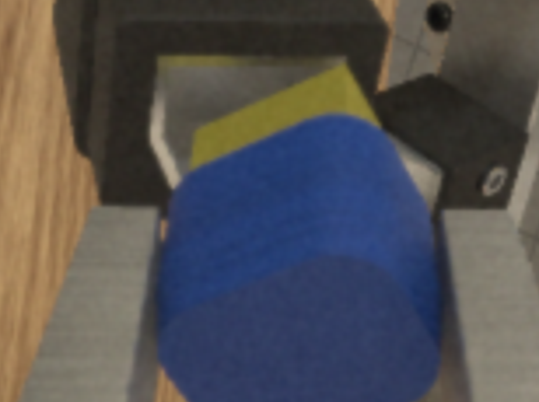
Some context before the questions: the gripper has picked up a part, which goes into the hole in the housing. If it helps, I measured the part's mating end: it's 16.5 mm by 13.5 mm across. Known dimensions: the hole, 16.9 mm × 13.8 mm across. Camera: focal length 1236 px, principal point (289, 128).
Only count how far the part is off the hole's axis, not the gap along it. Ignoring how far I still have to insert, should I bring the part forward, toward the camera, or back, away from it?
I should bring it forward.
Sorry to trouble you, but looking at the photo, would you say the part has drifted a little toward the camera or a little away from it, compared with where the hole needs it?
away
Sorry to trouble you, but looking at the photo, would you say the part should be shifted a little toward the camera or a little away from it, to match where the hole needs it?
toward
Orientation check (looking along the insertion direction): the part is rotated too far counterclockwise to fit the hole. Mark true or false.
True
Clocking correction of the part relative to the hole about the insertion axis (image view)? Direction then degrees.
CW 36 deg
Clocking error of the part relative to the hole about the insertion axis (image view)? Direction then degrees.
CCW 36 deg
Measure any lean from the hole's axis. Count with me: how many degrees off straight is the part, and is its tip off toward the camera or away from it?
7 degrees, away from the camera.
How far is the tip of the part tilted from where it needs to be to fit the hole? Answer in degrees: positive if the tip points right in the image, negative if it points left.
+13°
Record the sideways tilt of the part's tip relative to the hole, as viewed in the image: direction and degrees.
Right, 13°
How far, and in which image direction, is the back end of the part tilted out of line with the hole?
13° to the left
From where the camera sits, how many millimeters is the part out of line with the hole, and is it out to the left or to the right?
4 mm, to the right
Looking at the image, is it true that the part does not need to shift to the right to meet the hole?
Yes
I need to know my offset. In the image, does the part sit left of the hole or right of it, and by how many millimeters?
Right of it, 4 mm
